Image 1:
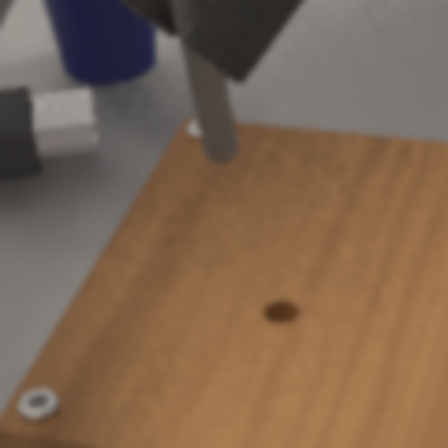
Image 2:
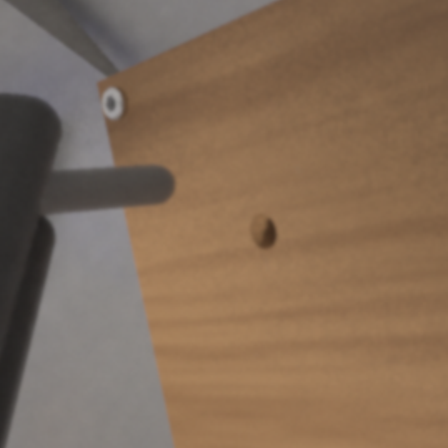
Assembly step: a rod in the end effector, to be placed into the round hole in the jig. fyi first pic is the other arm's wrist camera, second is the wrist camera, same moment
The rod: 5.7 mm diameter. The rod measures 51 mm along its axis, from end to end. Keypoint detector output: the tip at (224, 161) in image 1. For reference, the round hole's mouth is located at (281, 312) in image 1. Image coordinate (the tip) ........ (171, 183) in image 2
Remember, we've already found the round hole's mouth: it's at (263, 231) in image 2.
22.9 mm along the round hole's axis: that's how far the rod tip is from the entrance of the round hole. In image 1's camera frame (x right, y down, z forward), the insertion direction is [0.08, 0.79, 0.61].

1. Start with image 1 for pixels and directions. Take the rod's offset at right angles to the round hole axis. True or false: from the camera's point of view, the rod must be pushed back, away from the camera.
False
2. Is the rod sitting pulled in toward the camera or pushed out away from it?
Pushed out away from the camera, 9.9 mm.
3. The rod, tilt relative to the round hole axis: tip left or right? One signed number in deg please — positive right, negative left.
+6
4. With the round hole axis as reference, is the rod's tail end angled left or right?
Left
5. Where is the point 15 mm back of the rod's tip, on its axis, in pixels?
(207, 78)
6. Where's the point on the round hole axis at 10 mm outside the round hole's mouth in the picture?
(277, 261)
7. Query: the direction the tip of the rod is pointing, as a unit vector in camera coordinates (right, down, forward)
[0.17, 0.76, 0.62]
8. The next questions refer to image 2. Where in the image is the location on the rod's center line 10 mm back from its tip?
(111, 188)
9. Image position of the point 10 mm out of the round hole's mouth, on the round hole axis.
(219, 242)
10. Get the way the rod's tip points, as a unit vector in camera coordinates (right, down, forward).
[0.81, -0.05, 0.59]
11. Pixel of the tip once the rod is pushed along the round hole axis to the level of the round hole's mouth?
(280, 164)
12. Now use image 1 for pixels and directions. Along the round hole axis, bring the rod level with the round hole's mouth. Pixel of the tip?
(234, 278)
